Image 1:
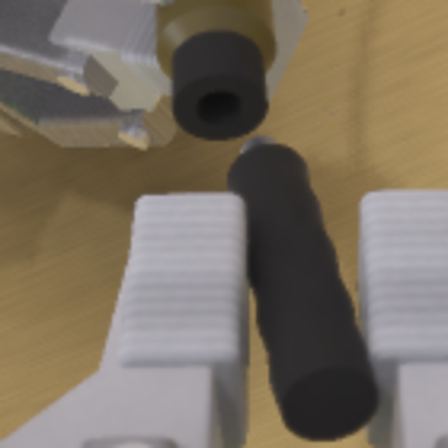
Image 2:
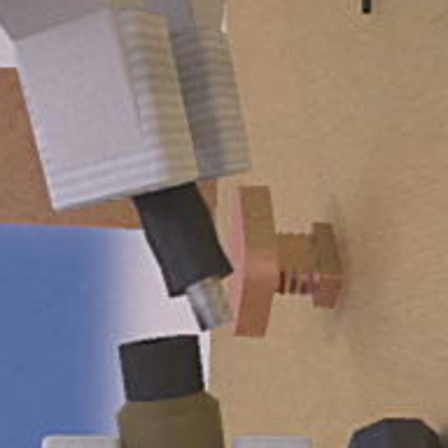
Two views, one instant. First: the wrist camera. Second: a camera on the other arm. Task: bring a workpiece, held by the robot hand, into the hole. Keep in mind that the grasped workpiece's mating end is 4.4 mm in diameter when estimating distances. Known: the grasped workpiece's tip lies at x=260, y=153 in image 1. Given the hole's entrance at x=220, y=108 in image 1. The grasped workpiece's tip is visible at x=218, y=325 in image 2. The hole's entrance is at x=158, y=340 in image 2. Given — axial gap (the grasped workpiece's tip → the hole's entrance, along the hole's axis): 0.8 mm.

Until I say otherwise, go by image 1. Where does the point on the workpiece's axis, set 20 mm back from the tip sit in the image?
x=291, y=264

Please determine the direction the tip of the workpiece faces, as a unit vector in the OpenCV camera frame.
[-0.16, -0.53, 0.83]

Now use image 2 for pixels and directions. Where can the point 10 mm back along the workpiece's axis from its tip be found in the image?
x=186, y=247

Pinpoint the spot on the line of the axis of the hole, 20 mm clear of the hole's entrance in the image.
x=134, y=167

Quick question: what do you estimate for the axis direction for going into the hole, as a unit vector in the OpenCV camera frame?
[0.13, 0.97, 0.21]

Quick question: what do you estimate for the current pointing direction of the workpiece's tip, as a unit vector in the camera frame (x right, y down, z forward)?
[0.37, 0.93, 0.00]

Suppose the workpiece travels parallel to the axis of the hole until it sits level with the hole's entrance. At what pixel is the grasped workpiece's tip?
x=218, y=332

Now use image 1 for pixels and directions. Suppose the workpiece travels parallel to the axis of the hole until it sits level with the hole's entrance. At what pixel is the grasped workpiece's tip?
x=260, y=147

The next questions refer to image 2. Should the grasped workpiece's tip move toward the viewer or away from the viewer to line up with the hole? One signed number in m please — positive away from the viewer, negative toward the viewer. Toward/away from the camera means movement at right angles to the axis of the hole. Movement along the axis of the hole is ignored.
-0.0009

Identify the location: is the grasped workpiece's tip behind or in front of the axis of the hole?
Behind

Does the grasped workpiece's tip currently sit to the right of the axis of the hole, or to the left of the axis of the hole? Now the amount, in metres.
0.0073 m right

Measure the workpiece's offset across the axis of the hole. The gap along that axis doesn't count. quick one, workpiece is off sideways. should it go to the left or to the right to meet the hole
to the left

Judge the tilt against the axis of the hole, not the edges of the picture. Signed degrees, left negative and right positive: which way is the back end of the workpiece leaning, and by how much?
-14°

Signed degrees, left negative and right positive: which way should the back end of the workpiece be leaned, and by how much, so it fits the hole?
+14°

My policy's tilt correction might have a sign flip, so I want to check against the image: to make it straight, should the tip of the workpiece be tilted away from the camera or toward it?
The tip should be tilted away from the camera.

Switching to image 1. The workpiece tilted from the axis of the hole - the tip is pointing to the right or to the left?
Left

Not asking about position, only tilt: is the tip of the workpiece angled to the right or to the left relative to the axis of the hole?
Left
